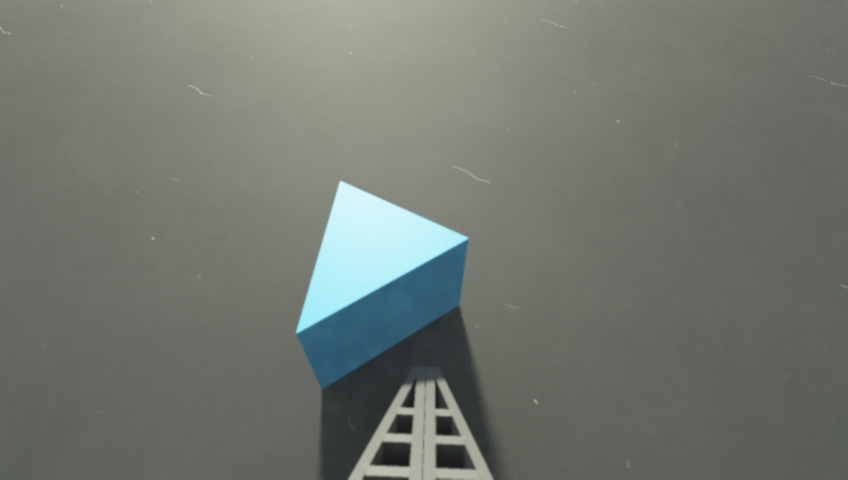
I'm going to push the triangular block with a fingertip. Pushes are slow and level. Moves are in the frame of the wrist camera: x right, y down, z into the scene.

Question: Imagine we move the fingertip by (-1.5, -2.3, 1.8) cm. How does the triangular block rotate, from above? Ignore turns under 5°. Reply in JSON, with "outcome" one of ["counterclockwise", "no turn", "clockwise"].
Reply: {"outcome": "no turn"}

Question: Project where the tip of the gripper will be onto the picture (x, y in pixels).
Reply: (385, 305)

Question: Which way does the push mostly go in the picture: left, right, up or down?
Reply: up

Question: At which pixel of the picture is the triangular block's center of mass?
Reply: (375, 280)

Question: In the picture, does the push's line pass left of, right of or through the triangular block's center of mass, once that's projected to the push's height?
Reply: Through it

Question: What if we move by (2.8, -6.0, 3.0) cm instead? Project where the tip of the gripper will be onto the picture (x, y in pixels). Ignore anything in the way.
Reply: (496, 206)

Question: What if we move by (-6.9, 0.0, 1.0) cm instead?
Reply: (227, 373)

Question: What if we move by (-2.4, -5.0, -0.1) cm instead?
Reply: (351, 229)
